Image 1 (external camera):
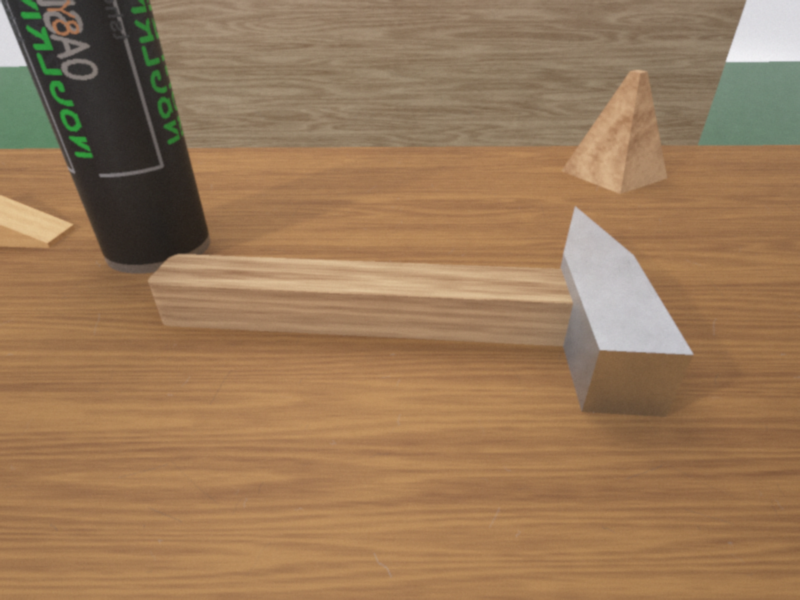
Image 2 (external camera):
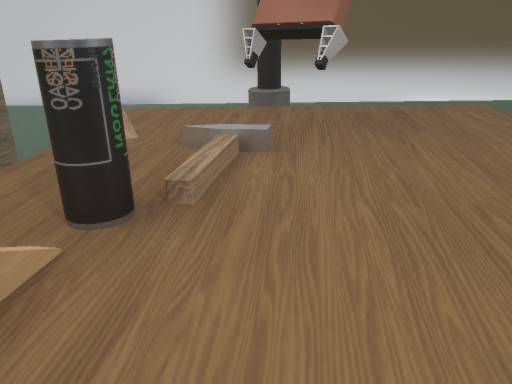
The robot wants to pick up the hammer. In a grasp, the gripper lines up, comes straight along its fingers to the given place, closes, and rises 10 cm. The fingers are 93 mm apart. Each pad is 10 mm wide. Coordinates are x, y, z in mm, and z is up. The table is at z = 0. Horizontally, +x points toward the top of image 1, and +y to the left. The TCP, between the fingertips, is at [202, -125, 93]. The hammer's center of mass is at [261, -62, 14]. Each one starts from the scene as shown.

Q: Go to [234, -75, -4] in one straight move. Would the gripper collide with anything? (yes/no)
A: yes

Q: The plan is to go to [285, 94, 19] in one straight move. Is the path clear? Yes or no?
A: Yes

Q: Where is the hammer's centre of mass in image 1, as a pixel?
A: [577, 305]

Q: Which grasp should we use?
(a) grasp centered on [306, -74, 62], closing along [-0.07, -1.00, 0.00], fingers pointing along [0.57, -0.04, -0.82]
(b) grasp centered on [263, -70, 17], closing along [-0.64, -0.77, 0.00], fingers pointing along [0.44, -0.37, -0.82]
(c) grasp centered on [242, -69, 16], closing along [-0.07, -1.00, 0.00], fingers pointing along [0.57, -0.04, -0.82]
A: (c)

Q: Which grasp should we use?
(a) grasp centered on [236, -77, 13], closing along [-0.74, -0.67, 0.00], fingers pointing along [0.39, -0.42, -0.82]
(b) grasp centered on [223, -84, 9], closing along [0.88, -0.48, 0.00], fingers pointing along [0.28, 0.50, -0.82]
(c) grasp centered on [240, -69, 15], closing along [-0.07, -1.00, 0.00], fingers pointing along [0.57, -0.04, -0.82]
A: (c)
